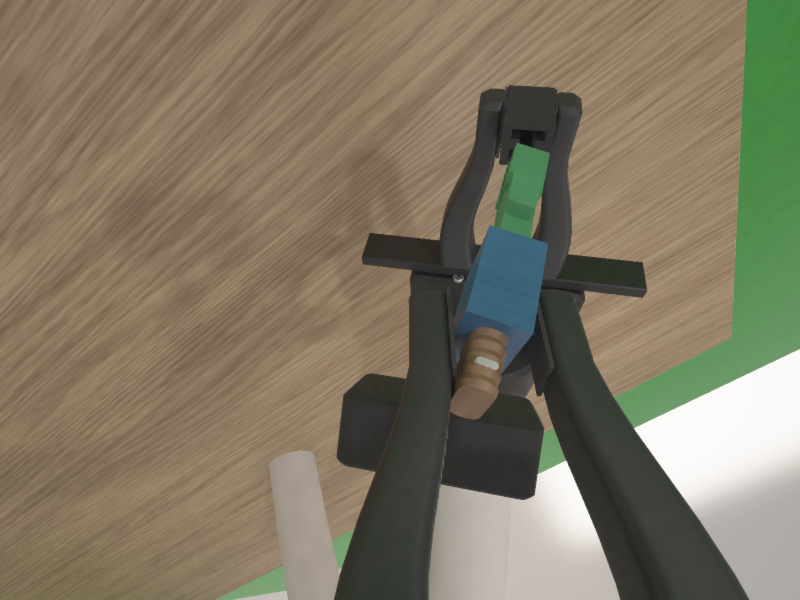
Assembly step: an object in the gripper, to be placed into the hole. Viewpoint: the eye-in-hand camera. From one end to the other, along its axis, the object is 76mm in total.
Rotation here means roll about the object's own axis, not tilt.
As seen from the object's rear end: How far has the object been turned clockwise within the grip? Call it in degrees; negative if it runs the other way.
10

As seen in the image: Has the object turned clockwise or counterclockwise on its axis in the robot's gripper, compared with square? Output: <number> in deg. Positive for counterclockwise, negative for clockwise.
-10
